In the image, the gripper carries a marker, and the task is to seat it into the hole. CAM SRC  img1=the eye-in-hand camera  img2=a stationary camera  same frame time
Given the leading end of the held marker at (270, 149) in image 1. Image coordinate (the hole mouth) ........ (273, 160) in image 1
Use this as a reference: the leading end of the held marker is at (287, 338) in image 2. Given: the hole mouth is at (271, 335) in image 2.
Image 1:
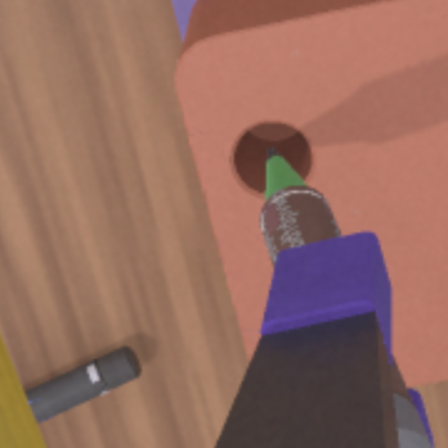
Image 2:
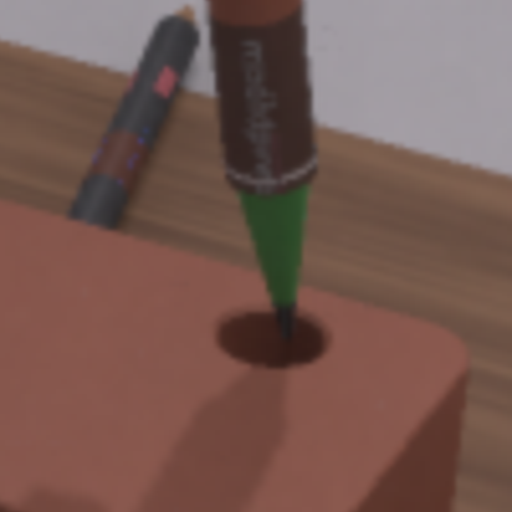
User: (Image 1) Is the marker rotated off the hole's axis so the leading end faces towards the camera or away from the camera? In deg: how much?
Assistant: 3.6 deg towards
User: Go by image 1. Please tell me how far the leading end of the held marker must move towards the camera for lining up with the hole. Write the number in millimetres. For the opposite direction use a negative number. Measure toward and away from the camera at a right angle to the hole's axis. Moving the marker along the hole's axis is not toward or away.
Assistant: -2.4
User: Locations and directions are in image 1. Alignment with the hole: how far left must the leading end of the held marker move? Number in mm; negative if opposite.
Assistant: -0.5
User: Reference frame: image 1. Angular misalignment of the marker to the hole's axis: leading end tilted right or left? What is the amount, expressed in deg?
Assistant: 8.9 deg left
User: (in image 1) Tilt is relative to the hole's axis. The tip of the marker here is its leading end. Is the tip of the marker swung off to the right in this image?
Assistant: No.
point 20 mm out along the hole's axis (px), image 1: (272, 200)
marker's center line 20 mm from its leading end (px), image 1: (287, 194)
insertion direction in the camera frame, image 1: [-0.05, -0.41, 0.91]
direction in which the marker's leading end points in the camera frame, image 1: [-0.20, -0.47, 0.86]
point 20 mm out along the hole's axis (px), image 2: (281, 213)
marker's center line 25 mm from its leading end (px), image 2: (273, 193)
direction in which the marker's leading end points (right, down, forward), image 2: [0.16, 0.80, 0.58]
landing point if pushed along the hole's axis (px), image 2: (287, 339)
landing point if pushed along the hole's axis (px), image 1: (270, 149)
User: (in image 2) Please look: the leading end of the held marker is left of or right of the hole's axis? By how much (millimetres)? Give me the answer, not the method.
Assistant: 2.2 mm right
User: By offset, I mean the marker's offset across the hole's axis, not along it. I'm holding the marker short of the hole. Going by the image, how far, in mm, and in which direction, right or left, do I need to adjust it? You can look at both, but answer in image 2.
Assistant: 2.2 mm, left
